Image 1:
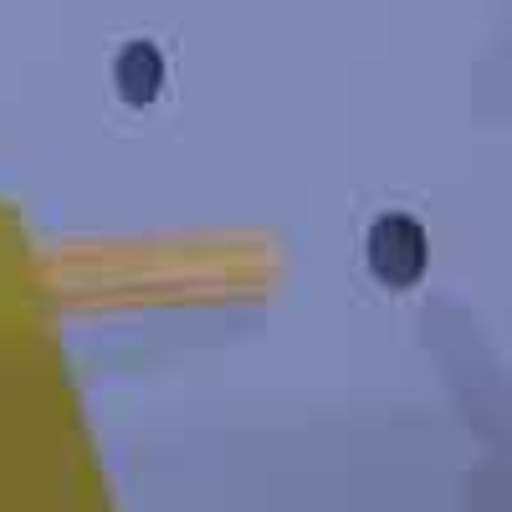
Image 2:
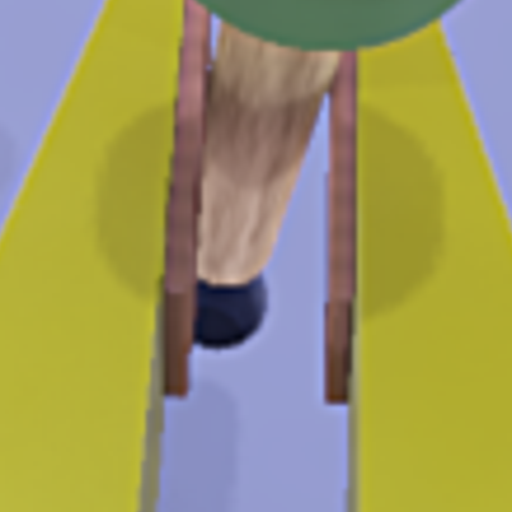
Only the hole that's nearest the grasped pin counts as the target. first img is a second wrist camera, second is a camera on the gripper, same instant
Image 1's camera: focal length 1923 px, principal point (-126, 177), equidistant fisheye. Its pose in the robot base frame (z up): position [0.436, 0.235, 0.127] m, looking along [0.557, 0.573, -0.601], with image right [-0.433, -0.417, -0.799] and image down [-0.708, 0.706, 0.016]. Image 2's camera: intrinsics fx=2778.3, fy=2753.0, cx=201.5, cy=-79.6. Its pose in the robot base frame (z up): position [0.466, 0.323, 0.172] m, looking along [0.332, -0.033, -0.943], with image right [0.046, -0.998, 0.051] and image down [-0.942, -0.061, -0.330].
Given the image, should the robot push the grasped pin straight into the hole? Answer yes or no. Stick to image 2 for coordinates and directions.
Yes. It's lined up and straight, so push it straight in.
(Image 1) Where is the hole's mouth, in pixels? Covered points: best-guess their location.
(395, 251)
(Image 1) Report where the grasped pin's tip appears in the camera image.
(255, 265)
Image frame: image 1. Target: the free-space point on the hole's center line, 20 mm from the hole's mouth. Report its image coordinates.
(244, 262)
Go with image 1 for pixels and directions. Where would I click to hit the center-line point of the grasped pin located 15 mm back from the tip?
(124, 273)
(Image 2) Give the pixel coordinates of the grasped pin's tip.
(226, 238)
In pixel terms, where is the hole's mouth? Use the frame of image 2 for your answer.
(216, 299)
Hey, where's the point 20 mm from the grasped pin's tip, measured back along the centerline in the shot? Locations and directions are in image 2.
(248, 154)
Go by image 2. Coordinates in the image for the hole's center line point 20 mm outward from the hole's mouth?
(235, 232)
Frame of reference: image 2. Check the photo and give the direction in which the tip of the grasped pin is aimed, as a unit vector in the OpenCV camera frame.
[-0.05, 0.33, 0.94]
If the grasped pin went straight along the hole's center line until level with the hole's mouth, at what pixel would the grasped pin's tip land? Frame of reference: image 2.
(210, 299)
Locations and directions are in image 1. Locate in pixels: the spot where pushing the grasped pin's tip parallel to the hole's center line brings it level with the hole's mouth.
(392, 254)
